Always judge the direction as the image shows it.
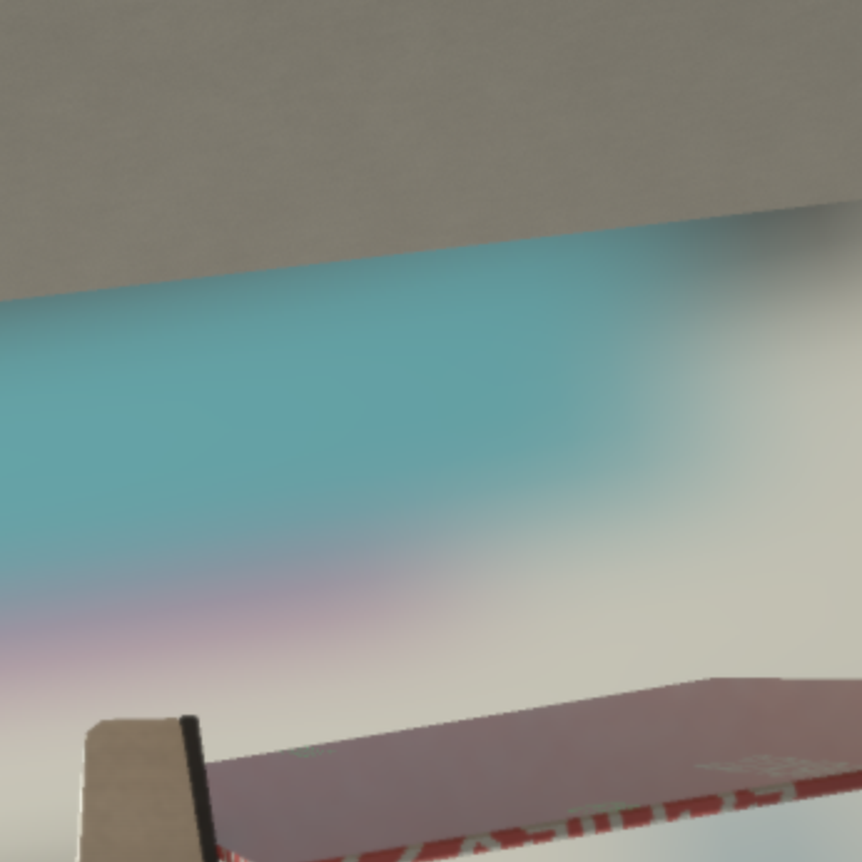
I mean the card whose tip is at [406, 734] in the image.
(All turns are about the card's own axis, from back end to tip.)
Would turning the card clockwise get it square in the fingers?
yes
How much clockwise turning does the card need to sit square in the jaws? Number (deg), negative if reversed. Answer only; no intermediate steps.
8
